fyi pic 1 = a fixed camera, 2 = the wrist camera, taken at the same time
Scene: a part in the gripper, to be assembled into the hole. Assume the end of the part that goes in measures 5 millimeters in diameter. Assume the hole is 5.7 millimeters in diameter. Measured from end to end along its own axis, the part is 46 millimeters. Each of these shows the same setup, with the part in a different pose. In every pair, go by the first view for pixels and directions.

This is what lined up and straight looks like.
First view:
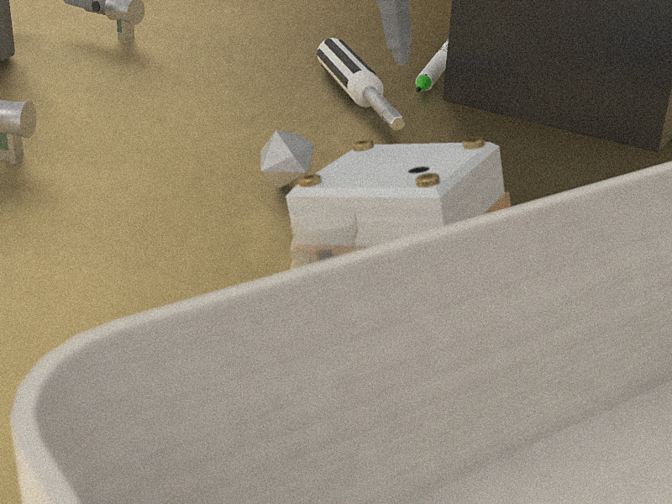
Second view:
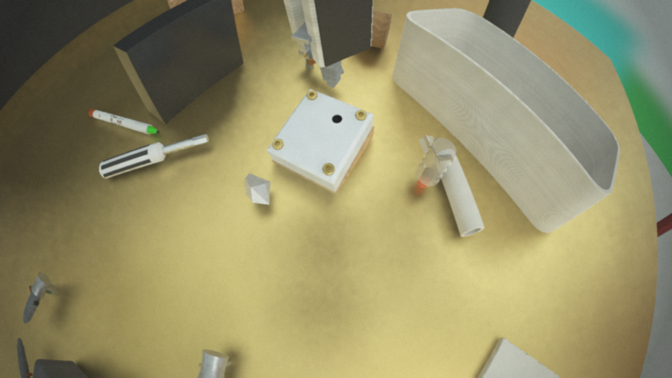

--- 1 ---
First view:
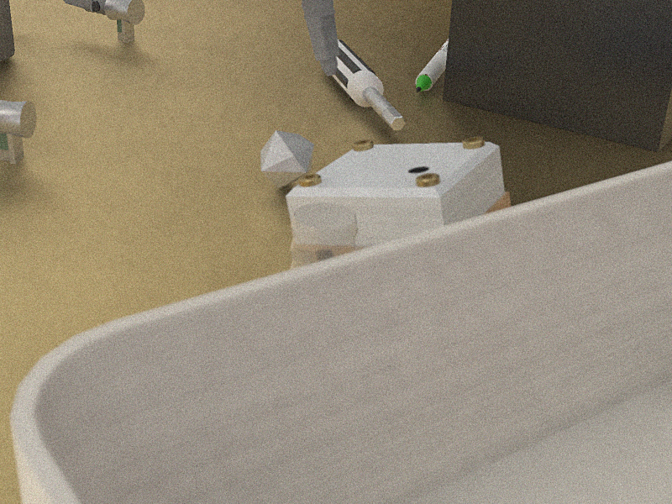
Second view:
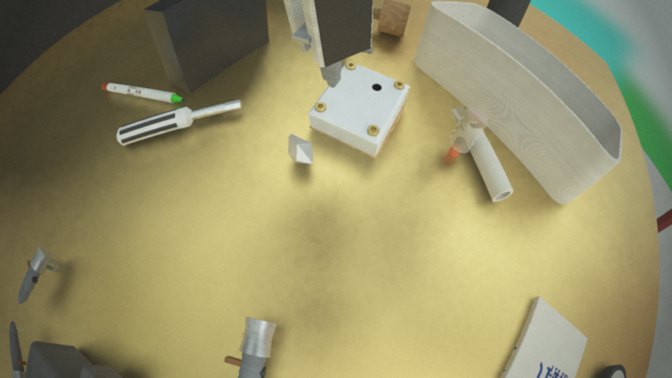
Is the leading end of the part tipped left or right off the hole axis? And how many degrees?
Right, 1 degree
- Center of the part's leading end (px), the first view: x=331, y=74

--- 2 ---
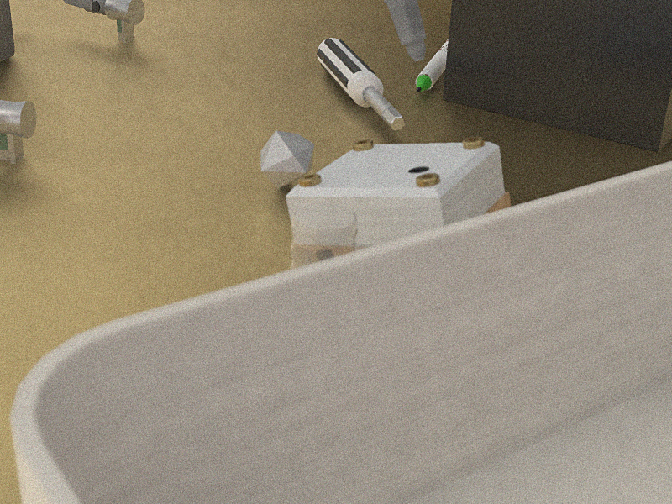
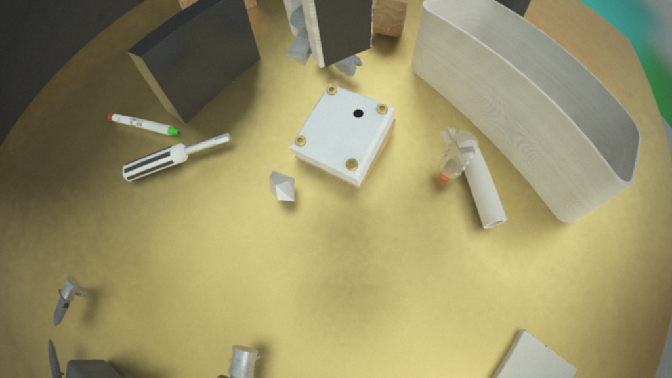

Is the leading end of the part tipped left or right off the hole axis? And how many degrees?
Right, 9 degrees
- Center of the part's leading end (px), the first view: x=419, y=60

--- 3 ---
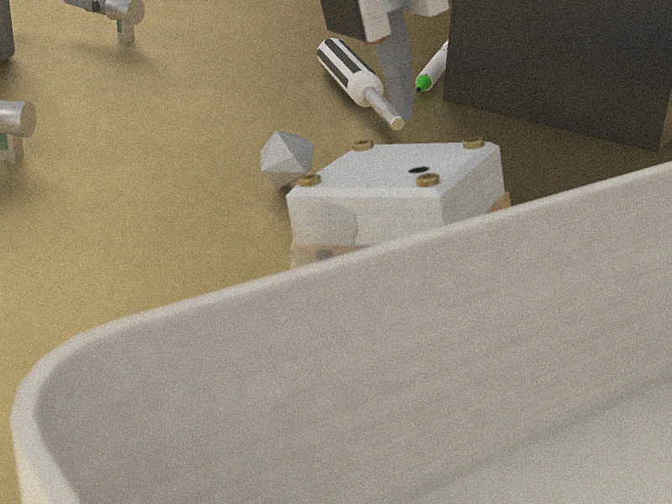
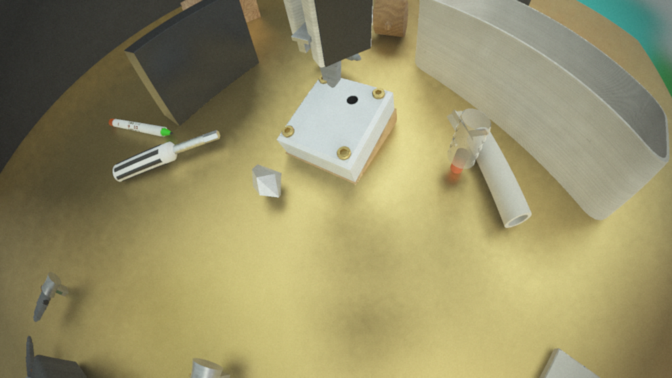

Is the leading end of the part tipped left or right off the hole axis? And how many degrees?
Right, 3 degrees
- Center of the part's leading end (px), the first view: x=407, y=118

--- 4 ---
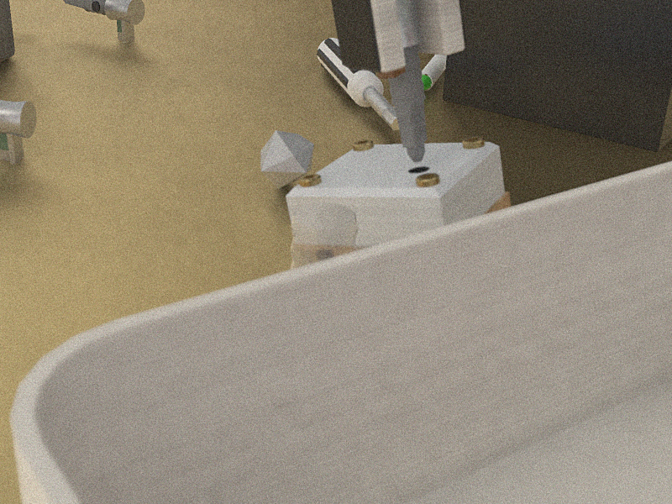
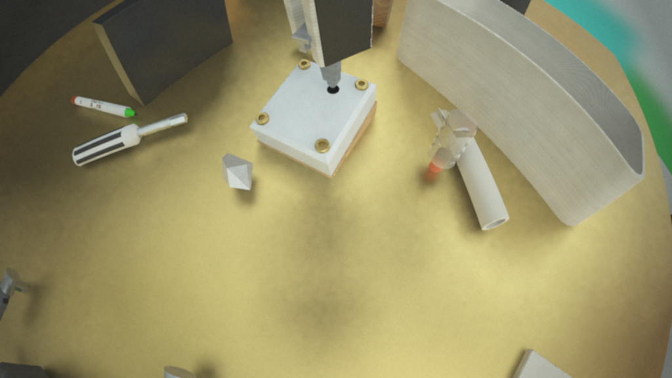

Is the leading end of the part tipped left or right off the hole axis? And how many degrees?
0 degrees
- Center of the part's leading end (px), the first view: x=417, y=161
